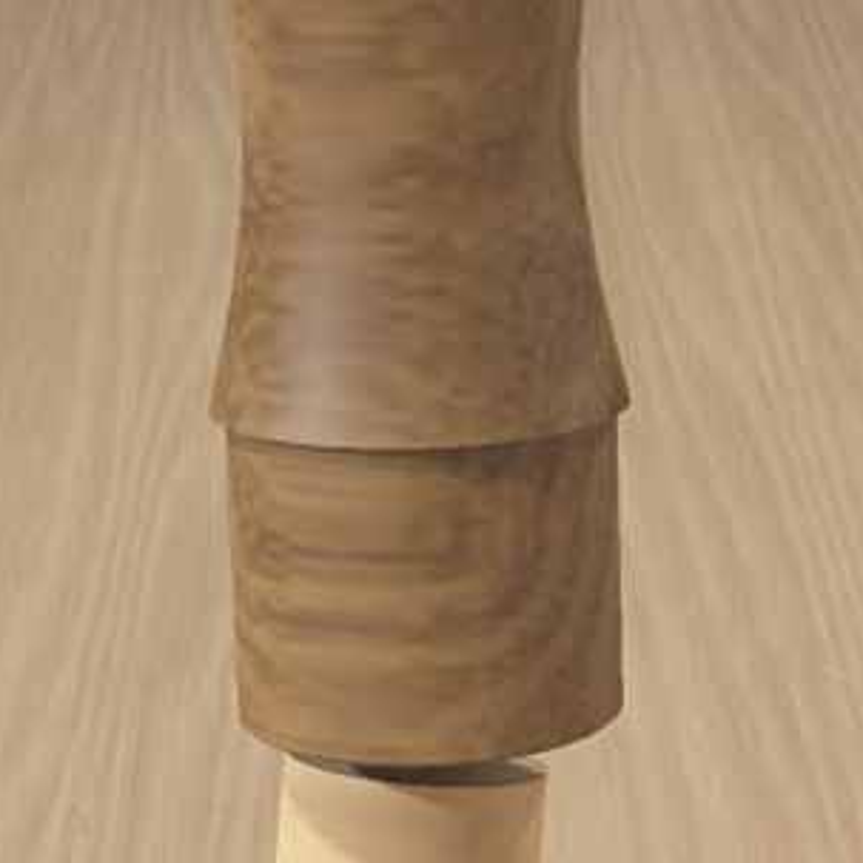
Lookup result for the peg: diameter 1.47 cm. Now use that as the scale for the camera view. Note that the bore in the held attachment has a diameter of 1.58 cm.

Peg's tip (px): (417, 759)
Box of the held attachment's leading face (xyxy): [240, 659, 623, 768]
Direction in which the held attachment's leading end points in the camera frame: [0.01, 0.96, 0.28]
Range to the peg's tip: 20.5 cm
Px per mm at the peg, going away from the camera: 3.5
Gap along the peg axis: 3.6 mm
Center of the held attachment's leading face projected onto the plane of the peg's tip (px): (426, 775)
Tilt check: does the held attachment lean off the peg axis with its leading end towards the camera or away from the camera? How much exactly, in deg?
6° away
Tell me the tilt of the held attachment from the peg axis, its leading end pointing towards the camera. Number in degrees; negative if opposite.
-6
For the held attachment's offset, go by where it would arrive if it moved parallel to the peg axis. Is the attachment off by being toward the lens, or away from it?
Toward the lens, 4.3 mm.
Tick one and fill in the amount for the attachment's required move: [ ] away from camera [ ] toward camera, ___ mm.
Away from camera, 4.3 mm
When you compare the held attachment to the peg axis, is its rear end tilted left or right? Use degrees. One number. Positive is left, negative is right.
+7
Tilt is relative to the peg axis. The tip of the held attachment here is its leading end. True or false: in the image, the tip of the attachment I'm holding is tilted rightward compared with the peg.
True
